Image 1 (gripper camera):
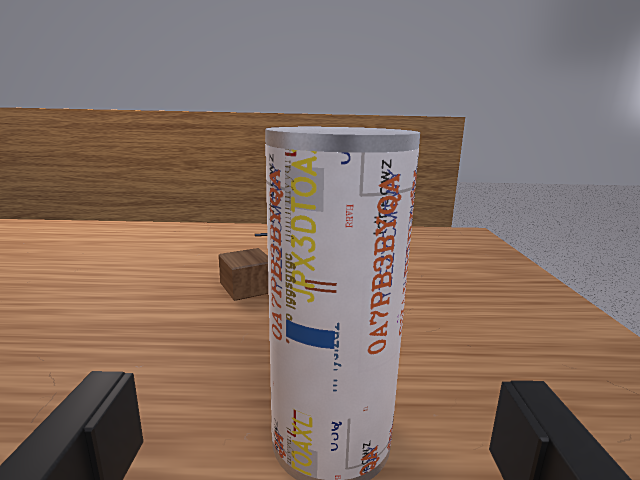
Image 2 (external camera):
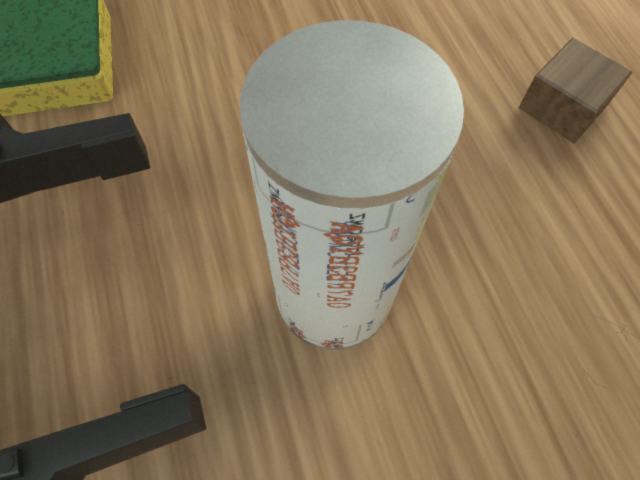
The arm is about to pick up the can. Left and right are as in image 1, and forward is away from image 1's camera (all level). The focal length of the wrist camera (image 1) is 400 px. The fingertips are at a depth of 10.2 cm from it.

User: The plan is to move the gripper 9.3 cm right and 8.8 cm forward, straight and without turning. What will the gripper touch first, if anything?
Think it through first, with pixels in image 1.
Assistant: Path of the gripper's tip: (316, 411) to (516, 279)
Height above the table: 6.7 cm to 6.7 cm
After 5.5 cm, a finger hits the can at (300, 305).
Answer: The can

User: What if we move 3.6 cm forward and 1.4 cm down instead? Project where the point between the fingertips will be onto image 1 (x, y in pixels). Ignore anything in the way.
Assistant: (316, 371)

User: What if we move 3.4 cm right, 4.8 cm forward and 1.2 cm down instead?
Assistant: (406, 347)

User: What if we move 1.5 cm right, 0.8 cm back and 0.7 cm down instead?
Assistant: (379, 458)

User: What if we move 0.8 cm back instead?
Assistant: (316, 436)

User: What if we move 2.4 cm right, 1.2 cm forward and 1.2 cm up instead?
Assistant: (405, 348)

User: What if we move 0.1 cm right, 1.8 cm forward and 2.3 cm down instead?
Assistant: (318, 430)

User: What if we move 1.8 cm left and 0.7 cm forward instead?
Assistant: (249, 391)
